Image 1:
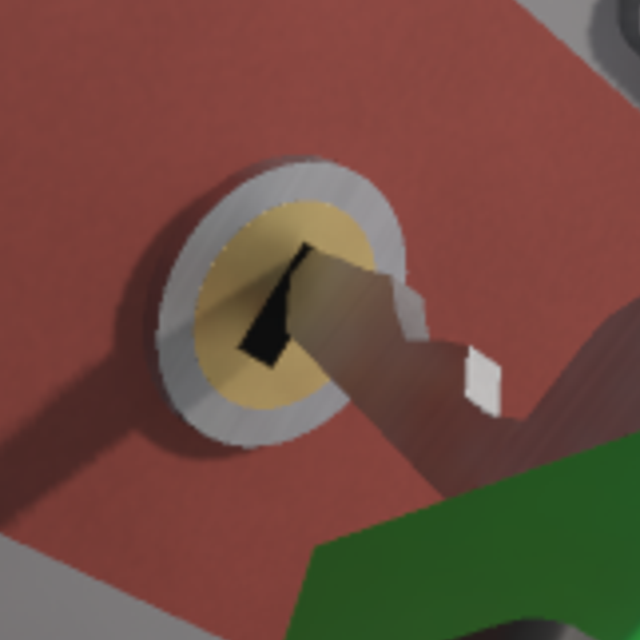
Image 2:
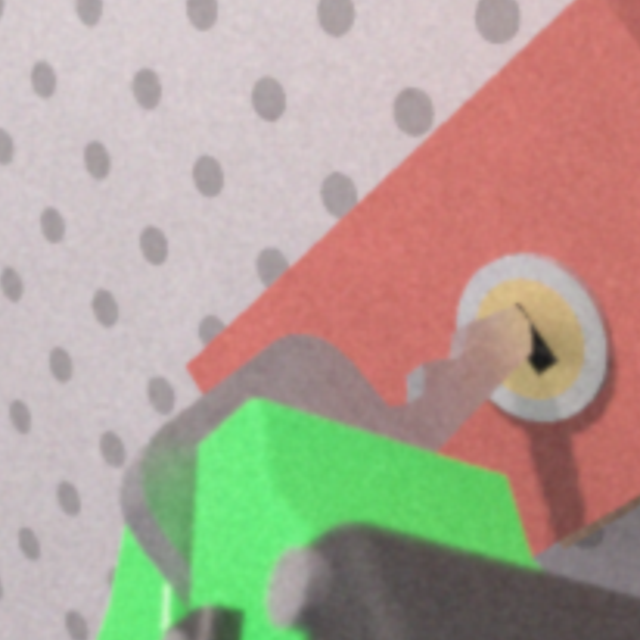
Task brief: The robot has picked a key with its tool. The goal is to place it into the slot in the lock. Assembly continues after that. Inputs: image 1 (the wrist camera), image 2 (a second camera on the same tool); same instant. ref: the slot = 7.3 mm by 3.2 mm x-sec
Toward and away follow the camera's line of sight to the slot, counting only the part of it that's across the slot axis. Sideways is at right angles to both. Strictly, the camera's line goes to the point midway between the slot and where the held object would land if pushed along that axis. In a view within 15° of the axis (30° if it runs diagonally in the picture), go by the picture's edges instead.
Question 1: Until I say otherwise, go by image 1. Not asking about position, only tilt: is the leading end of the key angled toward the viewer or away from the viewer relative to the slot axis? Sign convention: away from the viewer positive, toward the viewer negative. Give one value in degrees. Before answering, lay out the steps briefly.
If it were straight, the key would be seen about 40° from end-on
It's seen about 36° from end-on
Its back end leans 40 - 36 = 4° toward the viewer, so its leading end points away from the viewer
Answer: 4
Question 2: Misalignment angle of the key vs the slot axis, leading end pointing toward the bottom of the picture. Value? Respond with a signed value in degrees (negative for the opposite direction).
-10
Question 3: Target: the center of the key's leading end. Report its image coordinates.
(316, 273)
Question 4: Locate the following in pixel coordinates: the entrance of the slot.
(287, 305)
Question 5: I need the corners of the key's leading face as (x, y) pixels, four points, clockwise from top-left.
(312, 248), (342, 269), (321, 297), (290, 276)
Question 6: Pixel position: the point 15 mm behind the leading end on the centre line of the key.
(434, 389)
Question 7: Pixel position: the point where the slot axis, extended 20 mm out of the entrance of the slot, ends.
(503, 422)
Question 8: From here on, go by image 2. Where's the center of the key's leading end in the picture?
(514, 318)
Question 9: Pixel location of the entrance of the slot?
(528, 339)
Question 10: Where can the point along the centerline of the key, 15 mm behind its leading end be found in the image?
(444, 387)
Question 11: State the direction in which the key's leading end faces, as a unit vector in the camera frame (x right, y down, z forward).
[0.56, -0.34, 0.75]
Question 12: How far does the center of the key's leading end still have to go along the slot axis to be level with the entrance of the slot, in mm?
0.4 mm
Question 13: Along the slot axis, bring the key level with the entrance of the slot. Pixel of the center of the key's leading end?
(516, 317)
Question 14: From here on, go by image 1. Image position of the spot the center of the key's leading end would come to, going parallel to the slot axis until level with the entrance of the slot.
(312, 271)
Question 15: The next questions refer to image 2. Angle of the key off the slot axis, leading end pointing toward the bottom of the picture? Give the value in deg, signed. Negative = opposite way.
-11
